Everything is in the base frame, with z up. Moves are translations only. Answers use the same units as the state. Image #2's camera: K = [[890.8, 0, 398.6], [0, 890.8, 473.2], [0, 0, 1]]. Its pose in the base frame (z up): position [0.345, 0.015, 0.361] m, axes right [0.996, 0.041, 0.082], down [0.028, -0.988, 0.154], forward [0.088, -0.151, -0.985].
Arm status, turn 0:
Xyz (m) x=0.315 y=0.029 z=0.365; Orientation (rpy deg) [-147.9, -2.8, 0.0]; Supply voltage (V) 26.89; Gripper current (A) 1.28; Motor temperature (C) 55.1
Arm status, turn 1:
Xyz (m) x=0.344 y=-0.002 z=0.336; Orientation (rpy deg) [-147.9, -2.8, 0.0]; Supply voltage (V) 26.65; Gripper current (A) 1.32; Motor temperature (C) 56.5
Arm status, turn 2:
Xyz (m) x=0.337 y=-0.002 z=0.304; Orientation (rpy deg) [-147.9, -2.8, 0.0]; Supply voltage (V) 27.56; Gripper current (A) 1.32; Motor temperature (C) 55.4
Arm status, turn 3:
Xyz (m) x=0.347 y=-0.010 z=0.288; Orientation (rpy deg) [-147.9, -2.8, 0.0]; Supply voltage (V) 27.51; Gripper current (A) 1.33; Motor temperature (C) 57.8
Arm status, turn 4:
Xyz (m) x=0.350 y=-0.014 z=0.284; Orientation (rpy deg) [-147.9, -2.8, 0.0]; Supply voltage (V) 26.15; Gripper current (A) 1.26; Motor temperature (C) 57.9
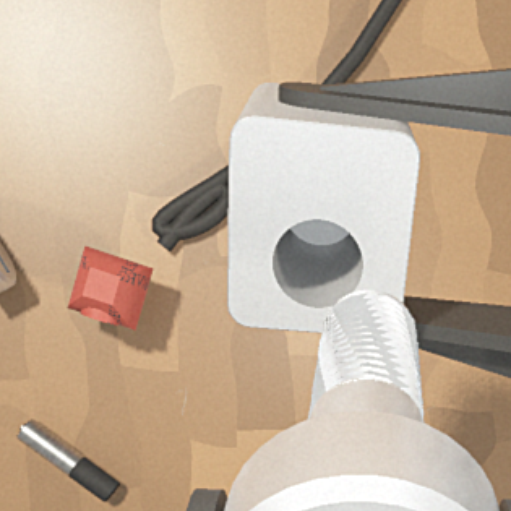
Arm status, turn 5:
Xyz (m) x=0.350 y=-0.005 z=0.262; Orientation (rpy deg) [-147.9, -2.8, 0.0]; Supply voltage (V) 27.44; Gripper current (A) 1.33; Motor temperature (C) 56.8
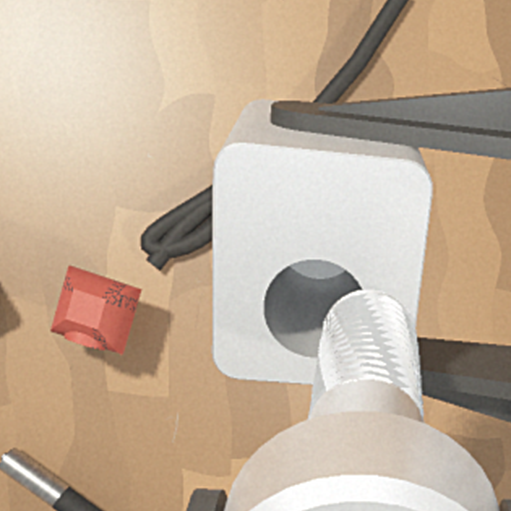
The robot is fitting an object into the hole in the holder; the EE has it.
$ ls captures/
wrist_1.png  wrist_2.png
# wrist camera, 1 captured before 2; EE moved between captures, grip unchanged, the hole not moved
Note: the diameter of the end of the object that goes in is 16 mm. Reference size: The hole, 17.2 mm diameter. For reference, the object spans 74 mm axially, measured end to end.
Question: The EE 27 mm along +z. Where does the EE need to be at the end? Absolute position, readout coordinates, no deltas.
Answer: x=0.350 y=-0.005 z=0.289
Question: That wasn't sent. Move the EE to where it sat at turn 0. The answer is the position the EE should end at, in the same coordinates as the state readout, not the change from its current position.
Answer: x=0.315 y=0.029 z=0.365
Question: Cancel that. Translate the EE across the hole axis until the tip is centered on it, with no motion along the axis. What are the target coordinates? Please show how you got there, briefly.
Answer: Now at x=0.350 y=-0.005 z=0.262
Move by x=-0.009 y=0.003 z=0.001
x: 0.350 - 0.009 = 0.341
y: -0.005 + 0.003 = -0.002
z: 0.262 + 0.001 = 0.263
Answer: x=0.341 y=-0.002 z=0.263
